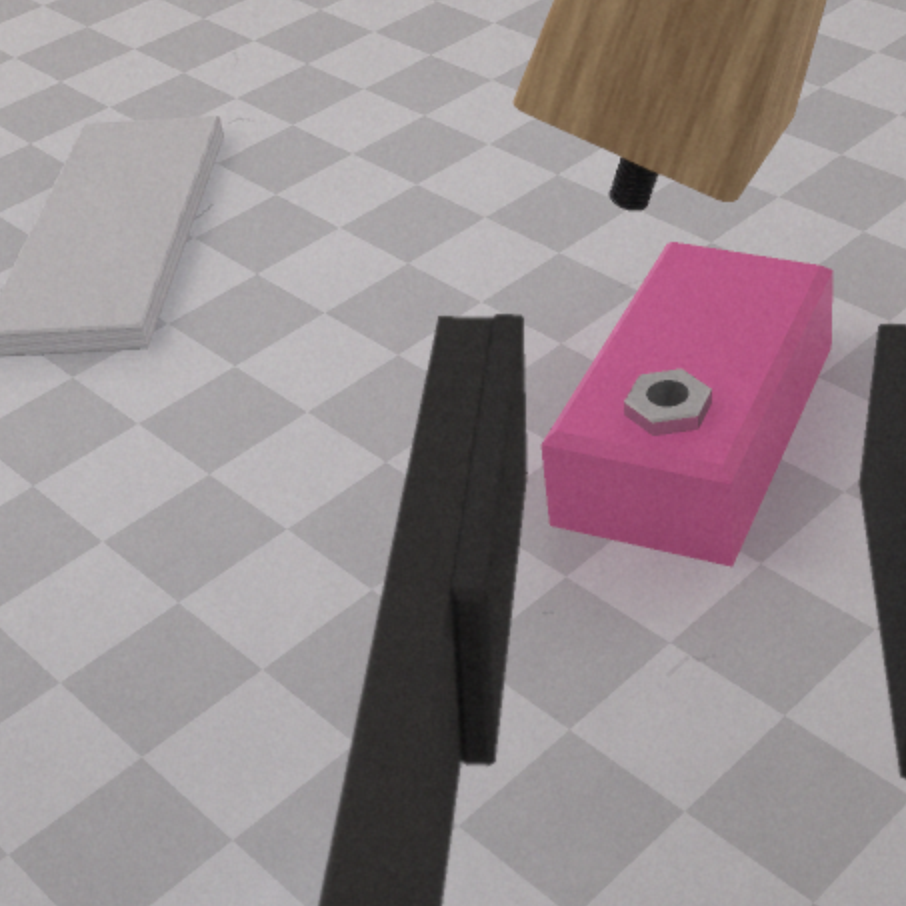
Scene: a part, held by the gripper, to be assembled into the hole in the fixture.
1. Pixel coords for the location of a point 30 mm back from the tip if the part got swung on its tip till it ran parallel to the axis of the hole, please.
(616, 8)
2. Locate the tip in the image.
(628, 200)
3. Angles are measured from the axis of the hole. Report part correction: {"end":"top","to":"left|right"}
{"end":"top","to":"left"}
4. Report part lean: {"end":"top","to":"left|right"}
{"end":"top","to":"right"}
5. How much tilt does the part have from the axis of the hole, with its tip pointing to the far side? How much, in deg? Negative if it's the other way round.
1
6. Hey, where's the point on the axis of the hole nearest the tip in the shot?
(657, 192)
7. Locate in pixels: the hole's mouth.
(667, 393)
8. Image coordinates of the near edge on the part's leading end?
(628, 211)
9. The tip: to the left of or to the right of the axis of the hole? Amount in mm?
Left, 4 mm
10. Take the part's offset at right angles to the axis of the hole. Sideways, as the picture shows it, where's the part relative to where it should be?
Too far left
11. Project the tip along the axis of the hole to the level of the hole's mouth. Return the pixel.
(640, 401)
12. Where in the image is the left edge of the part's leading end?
(608, 195)
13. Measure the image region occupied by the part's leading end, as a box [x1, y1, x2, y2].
[608, 188, 647, 212]
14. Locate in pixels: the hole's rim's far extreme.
(666, 380)
